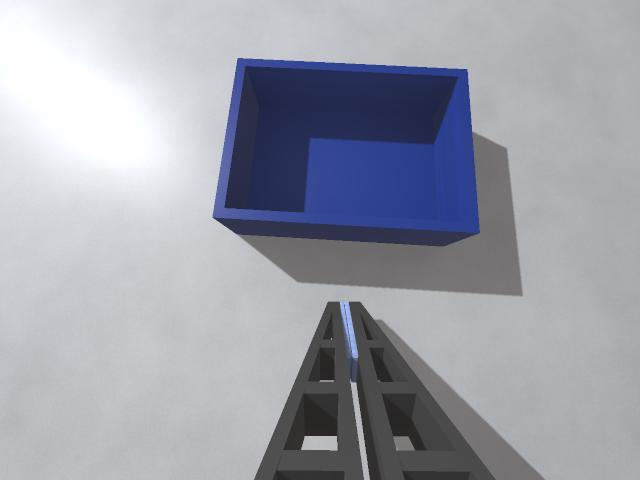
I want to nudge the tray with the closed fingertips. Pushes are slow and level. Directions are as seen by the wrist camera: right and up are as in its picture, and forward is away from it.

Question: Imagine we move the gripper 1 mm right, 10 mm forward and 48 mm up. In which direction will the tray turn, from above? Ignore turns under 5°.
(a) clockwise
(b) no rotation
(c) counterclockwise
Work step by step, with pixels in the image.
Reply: The push goes from (343, 312) to (343, 204).
In the image, it goes mostly up.
The center of mass is at (344, 161).
The push's line passes through the center of mass.
Pushing up, through the center of mass, slides it with almost no turn.
Answer: b
